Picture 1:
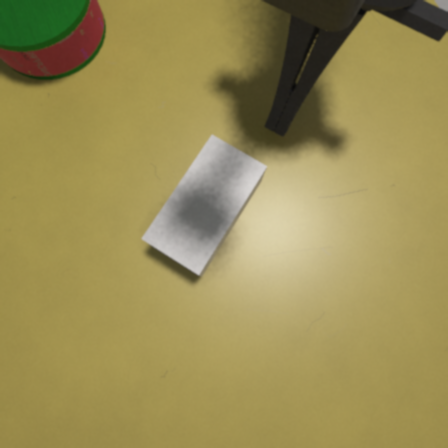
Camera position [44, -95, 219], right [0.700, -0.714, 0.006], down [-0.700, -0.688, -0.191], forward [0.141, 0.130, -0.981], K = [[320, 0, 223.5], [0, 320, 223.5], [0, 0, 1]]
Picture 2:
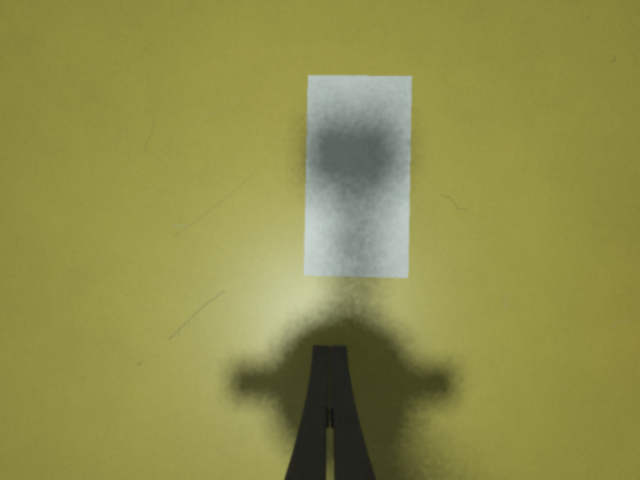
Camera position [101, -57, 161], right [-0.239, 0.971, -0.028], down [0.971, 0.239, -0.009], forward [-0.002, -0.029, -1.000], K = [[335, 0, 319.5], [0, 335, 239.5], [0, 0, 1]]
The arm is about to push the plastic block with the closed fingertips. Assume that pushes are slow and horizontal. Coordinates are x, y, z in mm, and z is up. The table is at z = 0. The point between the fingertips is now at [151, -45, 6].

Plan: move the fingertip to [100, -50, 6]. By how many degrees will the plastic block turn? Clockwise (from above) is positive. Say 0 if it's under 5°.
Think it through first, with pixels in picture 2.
The push goes from [329, 354] to [344, 243].
In picture 2, it goes mostly up.
The center of mass is at [354, 182]. Projected to the push's height, it's at [353, 186].
The push's line passes through the center of mass.
Pushing up, through the center of mass, slides it with almost no turn.
Answer: 0

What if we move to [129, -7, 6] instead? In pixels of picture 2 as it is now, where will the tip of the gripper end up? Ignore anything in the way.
[420, 326]

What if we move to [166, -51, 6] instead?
[307, 382]

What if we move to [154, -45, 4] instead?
[328, 357]
